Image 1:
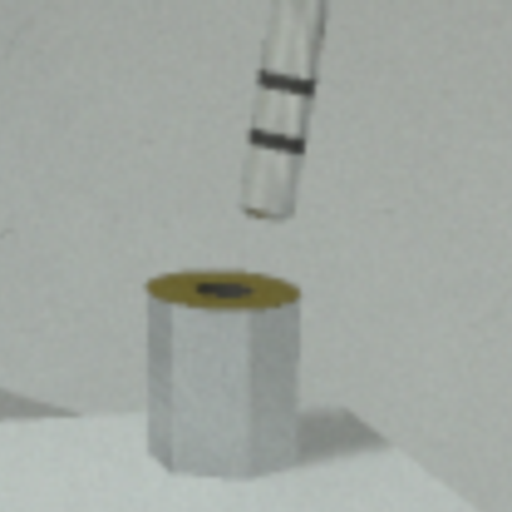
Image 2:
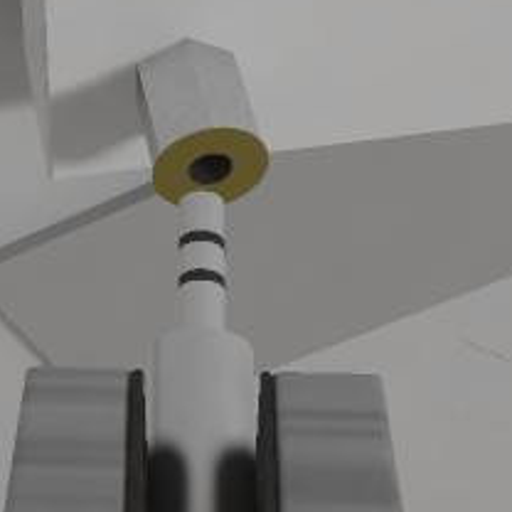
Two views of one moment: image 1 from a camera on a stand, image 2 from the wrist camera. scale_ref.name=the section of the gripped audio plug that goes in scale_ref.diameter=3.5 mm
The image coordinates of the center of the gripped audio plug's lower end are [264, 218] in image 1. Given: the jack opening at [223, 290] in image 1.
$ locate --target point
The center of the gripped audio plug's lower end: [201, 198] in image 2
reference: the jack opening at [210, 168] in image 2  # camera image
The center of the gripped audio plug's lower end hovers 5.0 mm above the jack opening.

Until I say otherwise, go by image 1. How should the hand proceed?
Swing the gripped audio plug's tail end 9° left and 9° closer to the camera, pivoting on its tip. Move the gripped audio plug 2 mm left and 2 mm farther from the camera. Then guide it straight in.
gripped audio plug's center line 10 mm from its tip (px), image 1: [291, 52]
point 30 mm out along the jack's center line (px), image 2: [300, 485]
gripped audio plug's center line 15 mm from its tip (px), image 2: [201, 365]
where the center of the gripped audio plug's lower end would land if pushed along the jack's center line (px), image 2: [189, 152]
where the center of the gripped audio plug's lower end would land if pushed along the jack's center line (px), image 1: [263, 298]
